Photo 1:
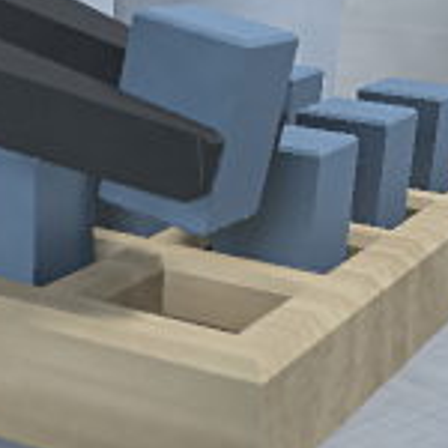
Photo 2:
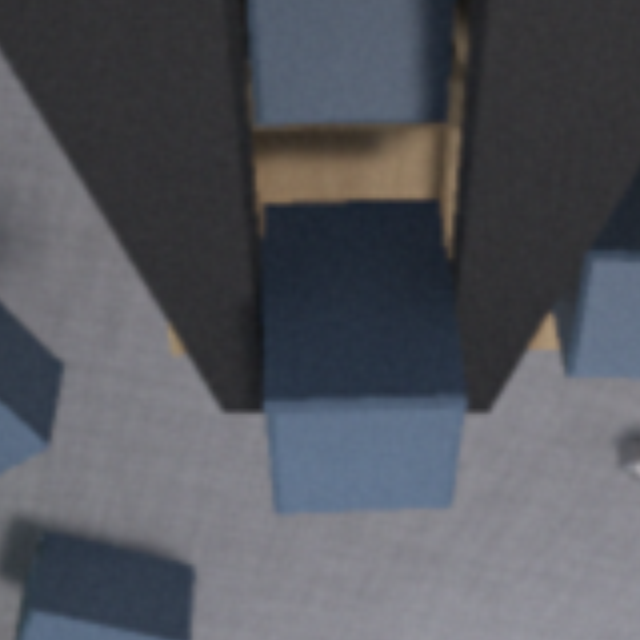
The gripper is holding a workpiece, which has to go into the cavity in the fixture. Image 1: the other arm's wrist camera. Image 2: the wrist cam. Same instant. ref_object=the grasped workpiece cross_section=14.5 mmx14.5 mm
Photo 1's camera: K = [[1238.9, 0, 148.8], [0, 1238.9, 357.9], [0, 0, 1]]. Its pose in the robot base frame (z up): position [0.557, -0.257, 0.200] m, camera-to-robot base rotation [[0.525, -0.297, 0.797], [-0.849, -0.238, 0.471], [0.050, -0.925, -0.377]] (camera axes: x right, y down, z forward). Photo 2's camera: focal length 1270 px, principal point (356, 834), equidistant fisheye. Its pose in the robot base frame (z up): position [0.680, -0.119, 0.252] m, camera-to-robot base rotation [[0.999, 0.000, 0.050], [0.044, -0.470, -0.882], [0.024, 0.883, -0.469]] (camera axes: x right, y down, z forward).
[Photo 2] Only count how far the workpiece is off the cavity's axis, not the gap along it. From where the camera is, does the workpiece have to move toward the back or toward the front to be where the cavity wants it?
back
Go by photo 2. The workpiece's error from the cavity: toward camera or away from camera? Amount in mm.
Toward camera, 3 mm.
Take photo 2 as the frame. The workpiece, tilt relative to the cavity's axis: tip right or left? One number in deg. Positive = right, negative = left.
-1
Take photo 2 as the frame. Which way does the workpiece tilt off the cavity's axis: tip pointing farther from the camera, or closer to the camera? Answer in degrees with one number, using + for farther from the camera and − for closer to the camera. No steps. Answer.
-9
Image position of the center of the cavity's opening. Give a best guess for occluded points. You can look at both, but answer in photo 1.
(195, 289)
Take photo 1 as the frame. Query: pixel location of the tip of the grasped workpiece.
(178, 208)
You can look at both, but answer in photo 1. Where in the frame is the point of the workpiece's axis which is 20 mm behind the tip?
(214, 45)
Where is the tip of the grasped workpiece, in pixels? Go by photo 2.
(350, 255)
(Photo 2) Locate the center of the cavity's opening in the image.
(348, 222)
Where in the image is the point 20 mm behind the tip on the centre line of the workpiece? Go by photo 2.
(362, 434)
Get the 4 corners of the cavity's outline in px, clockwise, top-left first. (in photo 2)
(241, 141), (454, 138), (444, 298), (252, 301)
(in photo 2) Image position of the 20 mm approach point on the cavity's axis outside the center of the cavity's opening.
(353, 355)
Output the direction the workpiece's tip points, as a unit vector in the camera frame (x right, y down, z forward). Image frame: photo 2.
[-0.05, -0.94, 0.33]
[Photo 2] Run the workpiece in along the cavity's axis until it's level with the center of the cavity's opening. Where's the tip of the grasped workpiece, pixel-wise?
(348, 195)
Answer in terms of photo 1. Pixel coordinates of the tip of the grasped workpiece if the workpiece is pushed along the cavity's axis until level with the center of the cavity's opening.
(173, 284)
